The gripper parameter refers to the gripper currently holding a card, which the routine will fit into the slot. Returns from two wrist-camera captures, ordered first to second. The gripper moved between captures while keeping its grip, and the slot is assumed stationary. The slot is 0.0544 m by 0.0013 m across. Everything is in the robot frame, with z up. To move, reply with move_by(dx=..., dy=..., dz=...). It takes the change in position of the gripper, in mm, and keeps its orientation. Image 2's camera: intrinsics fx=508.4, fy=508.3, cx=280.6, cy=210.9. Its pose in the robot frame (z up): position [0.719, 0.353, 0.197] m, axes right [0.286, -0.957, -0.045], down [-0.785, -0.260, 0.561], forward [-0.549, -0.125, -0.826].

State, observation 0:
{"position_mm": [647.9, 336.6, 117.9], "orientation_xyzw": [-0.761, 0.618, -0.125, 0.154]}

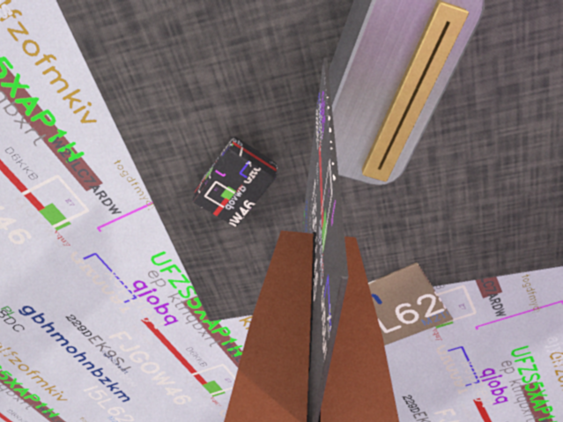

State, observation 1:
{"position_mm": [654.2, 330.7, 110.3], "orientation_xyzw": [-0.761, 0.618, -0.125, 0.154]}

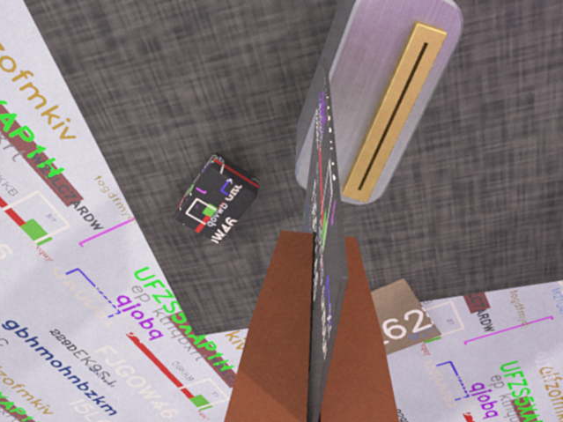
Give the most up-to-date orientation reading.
[-0.761, 0.618, -0.125, 0.154]
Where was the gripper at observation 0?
[647.9, 336.6, 117.9]
